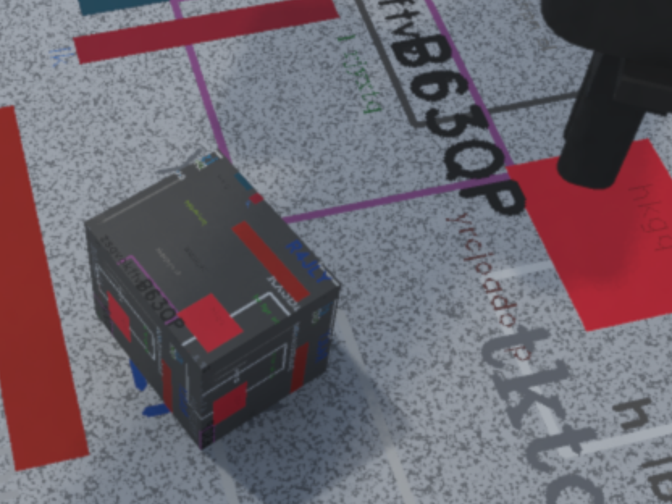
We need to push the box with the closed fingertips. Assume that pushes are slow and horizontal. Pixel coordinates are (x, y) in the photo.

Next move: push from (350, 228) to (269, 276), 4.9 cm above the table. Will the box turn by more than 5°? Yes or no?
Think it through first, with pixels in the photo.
In the photo, it goes mostly left.
The center of mass is at (209, 299). Projected to the push's height, it's at (210, 267).
The push's line passes below the center of mass.
Pushing left, below the center of mass, turns it clockwise.
Answer: Yes
